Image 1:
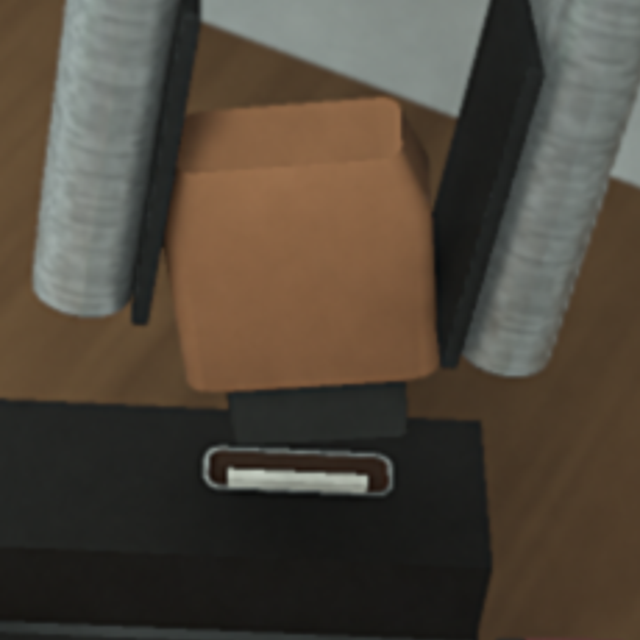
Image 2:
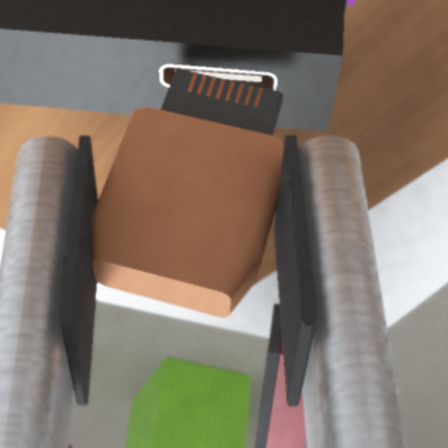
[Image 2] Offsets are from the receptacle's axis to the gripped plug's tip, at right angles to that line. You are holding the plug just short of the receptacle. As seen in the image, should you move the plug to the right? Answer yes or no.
No
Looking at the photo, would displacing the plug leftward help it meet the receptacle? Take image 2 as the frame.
Yes
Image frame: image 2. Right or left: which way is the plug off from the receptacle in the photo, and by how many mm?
Right, 1.7 mm
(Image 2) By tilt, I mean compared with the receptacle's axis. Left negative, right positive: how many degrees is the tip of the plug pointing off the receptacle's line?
9.4°
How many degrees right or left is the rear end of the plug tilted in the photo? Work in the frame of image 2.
9.4° left.
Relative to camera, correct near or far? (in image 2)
Far
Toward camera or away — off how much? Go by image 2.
2.8 mm toward the camera.
